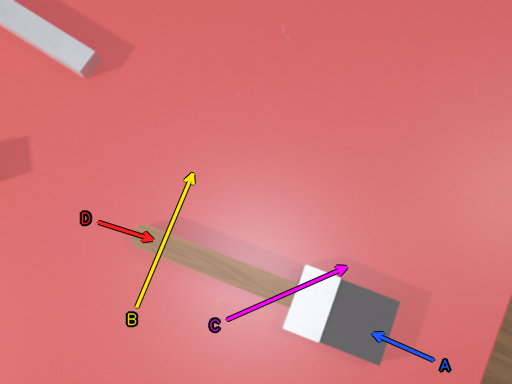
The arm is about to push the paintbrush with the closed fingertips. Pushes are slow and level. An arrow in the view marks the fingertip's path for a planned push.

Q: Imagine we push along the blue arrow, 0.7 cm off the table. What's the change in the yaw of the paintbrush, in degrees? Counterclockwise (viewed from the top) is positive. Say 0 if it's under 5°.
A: 0
